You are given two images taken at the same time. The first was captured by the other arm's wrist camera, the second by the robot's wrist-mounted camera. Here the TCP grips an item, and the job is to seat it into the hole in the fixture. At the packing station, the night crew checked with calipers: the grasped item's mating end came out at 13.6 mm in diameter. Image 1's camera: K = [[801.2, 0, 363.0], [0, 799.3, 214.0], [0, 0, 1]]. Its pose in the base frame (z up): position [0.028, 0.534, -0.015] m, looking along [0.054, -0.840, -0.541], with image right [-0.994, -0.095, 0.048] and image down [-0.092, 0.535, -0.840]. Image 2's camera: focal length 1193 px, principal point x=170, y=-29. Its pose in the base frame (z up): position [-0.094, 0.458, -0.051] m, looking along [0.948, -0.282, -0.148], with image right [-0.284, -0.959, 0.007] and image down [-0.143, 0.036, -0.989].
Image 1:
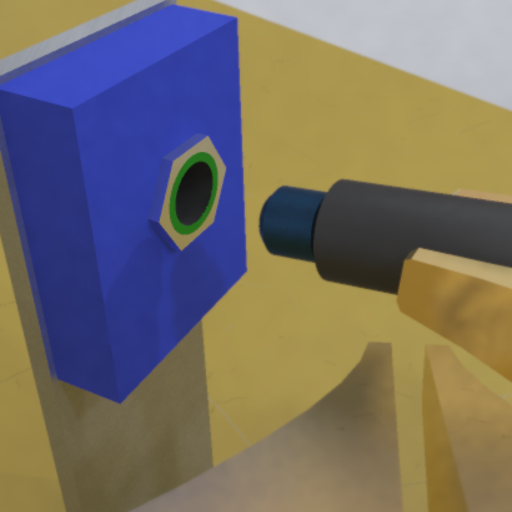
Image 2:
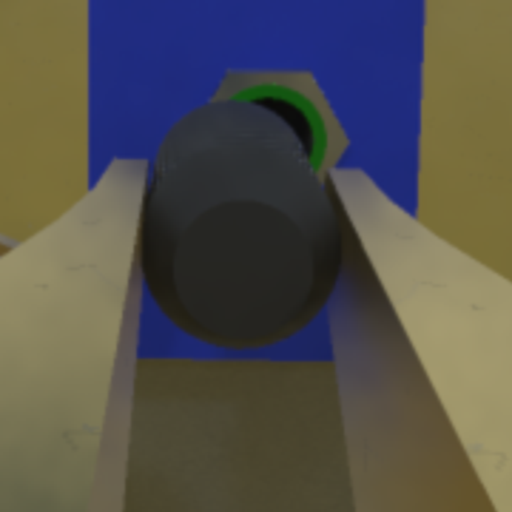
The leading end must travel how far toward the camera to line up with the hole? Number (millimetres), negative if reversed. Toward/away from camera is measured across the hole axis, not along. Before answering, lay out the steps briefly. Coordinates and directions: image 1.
Image 1: leading end at x=271, y=218, hole at x=194, y=193
Image 2: leading end at x=228, y=156, hole at x=268, y=141
Let g be the gap along the axis, d the offset away from image 1's camera, and s the offset downward in image 1
s ≈ 0.6 mm
In image 1 it looks 15.2 mm out along the axis: 0.87 g + 0.5 d = 15.2
In image 2 it looks -5.8 mm across the axis (right is positive): 0.66 d - 0.75 s = -5.8
Solving: g = 22.1 mm, d = -8.1 mm
Final answer: -8.1

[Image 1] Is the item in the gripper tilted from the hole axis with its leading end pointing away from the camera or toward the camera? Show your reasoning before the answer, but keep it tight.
Leading end at x=271, y=218
30 mm back along its center line: x=417, y=244
If it were straight, that would be at x=417, y=260
The difference has a component of 2.8 px toward the camera
At about 1.31 px/mm, that's 2.8 / 1.31 = 2.1 mm
Its rear end leans asin(2.1 / 30) = 4° that way, so its leading end points away from the camera
Final answer: Away

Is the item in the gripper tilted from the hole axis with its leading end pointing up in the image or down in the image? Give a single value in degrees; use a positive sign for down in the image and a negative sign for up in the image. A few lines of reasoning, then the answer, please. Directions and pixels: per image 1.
Leading end at x=271, y=218
30 mm back along its center line: x=417, y=244
If it were straight, that would be at x=417, y=260
The difference has a component of 16.1 px up in the image
At about 5.55 px/mm, that's 16.1 / 5.55 = 2.9 mm
Its rear end leans asin(2.9 / 30) = 6° that way, so its leading end points down in the image
Final answer: 6

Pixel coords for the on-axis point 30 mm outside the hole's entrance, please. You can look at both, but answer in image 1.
x=322, y=230

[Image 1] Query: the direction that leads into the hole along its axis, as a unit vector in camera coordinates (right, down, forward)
[-0.92, -0.25, 0.31]

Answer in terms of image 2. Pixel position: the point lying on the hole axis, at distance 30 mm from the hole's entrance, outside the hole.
x=281, y=207

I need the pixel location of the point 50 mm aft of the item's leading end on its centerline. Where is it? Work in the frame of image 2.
x=241, y=253

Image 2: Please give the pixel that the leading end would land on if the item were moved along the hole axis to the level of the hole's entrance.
x=224, y=113

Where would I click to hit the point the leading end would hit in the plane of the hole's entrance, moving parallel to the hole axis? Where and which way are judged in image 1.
x=174, y=190

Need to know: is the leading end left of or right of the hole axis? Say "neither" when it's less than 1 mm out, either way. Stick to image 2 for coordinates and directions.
Left

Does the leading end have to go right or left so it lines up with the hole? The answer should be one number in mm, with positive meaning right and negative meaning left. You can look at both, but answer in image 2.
6.1
